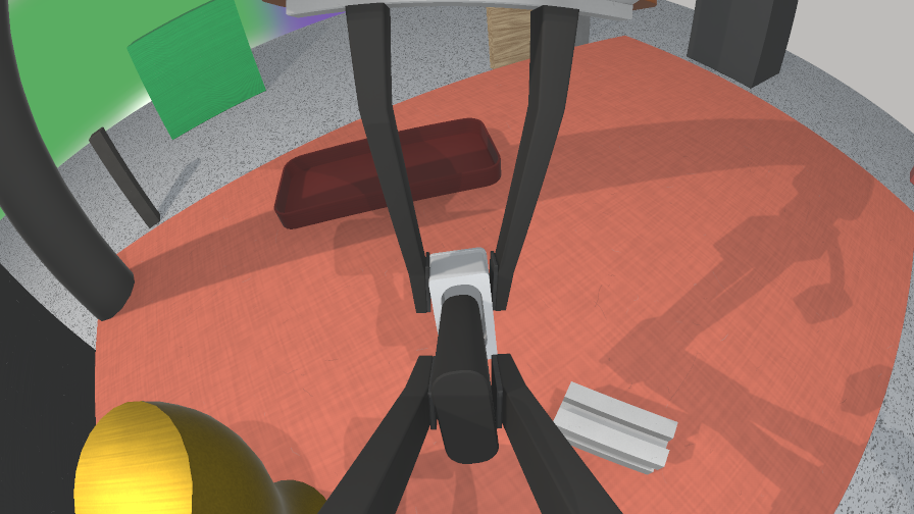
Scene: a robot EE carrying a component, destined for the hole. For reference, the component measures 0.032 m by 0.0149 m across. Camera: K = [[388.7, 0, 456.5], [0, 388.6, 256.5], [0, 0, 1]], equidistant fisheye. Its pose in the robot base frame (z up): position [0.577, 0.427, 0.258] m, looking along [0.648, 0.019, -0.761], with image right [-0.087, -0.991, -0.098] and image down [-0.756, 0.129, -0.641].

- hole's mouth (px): (464, 321)
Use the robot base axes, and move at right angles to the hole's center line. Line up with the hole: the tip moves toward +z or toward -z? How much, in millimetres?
+z, 2.7 mm
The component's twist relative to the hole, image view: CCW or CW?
CCW
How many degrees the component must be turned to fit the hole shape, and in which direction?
2.0° clockwise
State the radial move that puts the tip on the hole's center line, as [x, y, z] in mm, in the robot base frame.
[1.5, -0.7, 2.7]
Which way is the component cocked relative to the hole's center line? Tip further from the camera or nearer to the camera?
further
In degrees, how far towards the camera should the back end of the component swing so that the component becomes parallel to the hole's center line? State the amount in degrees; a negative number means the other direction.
-7.9
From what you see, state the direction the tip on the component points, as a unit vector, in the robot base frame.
[0.80, -0.02, -0.60]
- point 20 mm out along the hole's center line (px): (467, 349)
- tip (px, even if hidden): (464, 331)
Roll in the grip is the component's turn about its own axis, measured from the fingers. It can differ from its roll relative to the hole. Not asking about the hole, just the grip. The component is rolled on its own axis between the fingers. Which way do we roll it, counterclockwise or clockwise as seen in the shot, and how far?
Clockwise, 8.2°
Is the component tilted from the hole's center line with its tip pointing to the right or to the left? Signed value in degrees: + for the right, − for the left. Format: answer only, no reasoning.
1.4
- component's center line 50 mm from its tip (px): (466, 400)
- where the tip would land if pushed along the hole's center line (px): (464, 328)
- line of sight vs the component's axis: 23.8°
